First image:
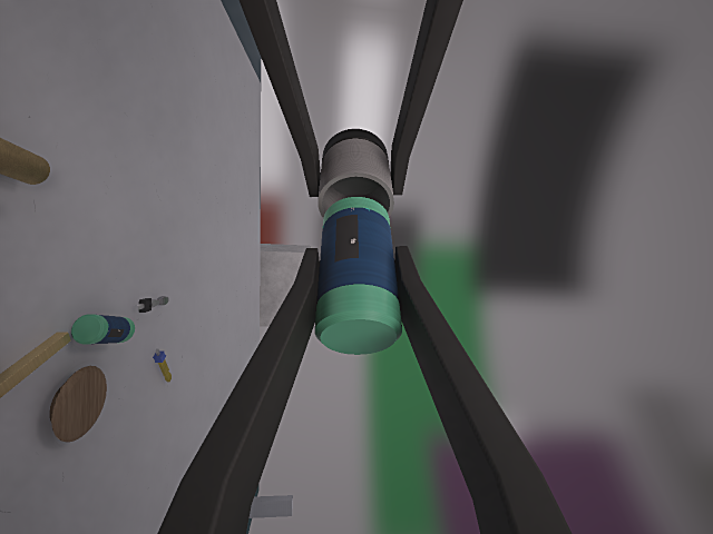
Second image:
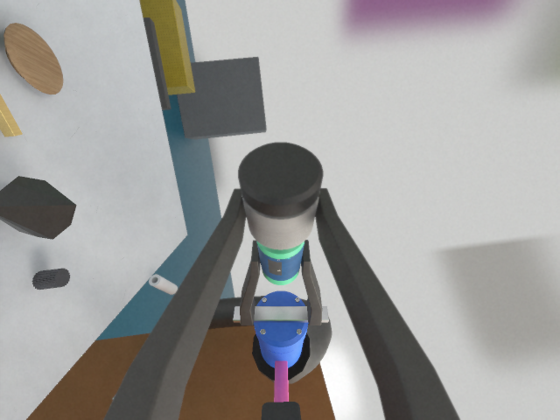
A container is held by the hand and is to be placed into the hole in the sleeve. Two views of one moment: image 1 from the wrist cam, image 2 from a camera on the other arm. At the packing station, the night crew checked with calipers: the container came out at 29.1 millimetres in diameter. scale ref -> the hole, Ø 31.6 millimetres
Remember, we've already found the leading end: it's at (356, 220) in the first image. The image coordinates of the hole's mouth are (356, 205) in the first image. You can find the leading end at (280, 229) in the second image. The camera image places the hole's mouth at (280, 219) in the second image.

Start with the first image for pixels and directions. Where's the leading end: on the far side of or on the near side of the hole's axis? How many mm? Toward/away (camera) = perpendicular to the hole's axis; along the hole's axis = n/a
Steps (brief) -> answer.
The first image: leading end at (356, 220), hole at (356, 205)
The second image: leading end at (280, 229), hole at (280, 219)
Let g be the gap along the axis, d the offset away from the first image's camera, and s the offset to the right in the first image
s ≈ -0.1 mm
In the first image it looks 6.4 mm out along the axis: 0.64 g + 0.77 d = 6.4
In the second image it looks 5.5 mm out along the axis: 0.54 g - 0.84 d = 5.5
Solving: g = 10.1 mm, d = -0.1 mm
=> near side, 0.1 mm

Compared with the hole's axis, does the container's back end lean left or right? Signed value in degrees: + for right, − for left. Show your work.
Leading end at (356, 220)
50 mm back along its center line: (358, 318)
If it were straight, that would be at (358, 318)
The difference has a component of 0.0 px left
At about 2.91 px/mm, that's 0.0 / 2.91 = 0.0 mm
Its back end leans asin(0.0 / 50) = 0° that way
=> 0

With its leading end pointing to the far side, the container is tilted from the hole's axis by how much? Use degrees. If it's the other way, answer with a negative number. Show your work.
Leading end at (356, 220)
50 mm back along its center line: (358, 318)
If it were straight, that would be at (358, 318)
The difference has a component of 0.0 px to the near side
At about 1.48 px/mm, that's 0.0 / 1.48 = 0.0 mm
Its back end leans asin(0.0 / 50) = 0° that way
=> 0
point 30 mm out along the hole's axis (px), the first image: (357, 253)
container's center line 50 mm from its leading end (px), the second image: (280, 263)
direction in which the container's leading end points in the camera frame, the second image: [0.00, -0.57, -0.82]
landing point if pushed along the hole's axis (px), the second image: (280, 219)
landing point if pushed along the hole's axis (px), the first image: (355, 205)
